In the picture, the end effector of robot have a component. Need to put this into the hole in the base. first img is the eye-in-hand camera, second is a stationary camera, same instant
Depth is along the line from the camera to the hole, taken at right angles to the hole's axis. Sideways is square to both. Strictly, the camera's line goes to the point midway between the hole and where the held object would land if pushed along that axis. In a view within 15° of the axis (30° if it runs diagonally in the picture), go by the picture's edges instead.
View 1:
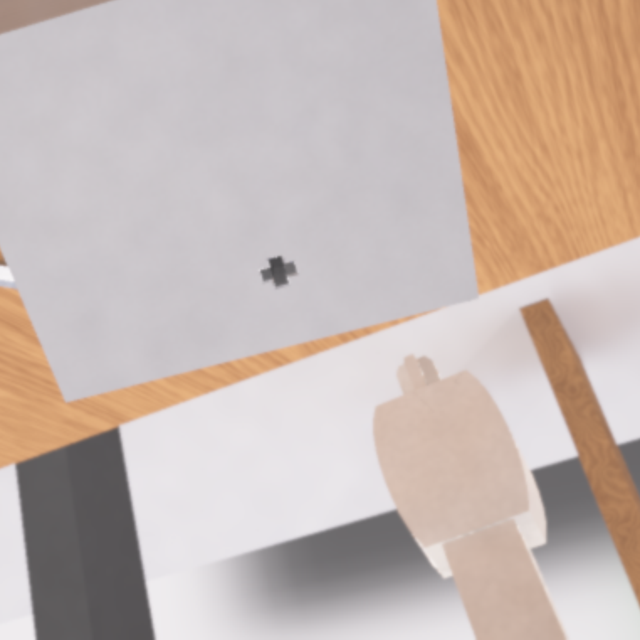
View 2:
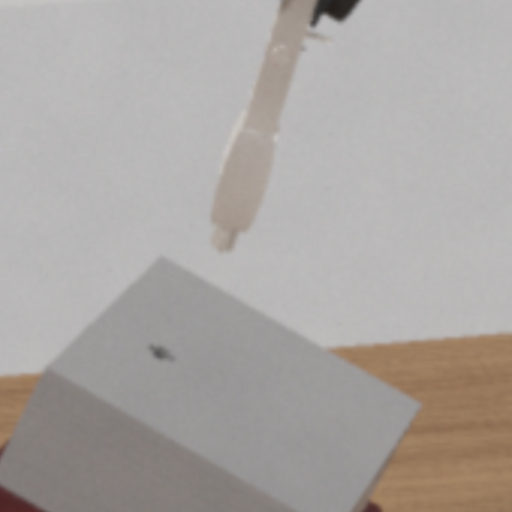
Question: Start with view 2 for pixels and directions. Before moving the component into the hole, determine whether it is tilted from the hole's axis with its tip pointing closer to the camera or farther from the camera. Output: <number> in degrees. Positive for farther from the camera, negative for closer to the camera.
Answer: -1
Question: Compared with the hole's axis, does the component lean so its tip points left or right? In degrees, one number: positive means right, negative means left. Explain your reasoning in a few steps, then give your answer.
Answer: Tip at (220, 248)
30 mm back along its center line: (274, 75)
If it were straight, that would be at (303, 88)
The difference has a component of 31.2 px left
At about 6.56 px/mm, that's 31.2 / 6.56 = 4.8 mm
Its tail end leans asin(4.8 / 30) = 9° that way, so its tip points right
Answer: 9
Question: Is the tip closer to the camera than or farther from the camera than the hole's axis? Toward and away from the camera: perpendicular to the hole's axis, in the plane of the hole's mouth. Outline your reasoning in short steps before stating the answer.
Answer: View 2: tip at (220, 248), hole at (161, 352)
View 1: tip at (412, 363), hole at (278, 272)
Let g be the gap along the axis, d the offset away from view 2's camera, and s the offset to the right in view 2
s ≈ 0.8 mm
In view 2 it looks 18.5 mm out along the axis: 0.9 g + 0.44 d = 18.5
In view 1 it looks 10.6 mm across the axis (right is positive): -0.99 d - 0.11 s = 10.6
Solving: g = 25.8 mm, d = -10.8 mm
Answer: Closer
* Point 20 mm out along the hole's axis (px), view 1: (306, 368)
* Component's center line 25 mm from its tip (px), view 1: (499, 581)
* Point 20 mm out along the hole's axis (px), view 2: (213, 252)
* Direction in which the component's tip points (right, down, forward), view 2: [-0.31, 0.89, 0.33]
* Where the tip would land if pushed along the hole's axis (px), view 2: (152, 381)
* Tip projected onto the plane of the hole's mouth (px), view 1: (356, 236)
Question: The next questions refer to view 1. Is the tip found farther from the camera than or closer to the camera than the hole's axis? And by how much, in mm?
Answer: Closer, 1.2 mm
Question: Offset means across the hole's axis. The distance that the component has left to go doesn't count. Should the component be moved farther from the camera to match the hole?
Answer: Yes
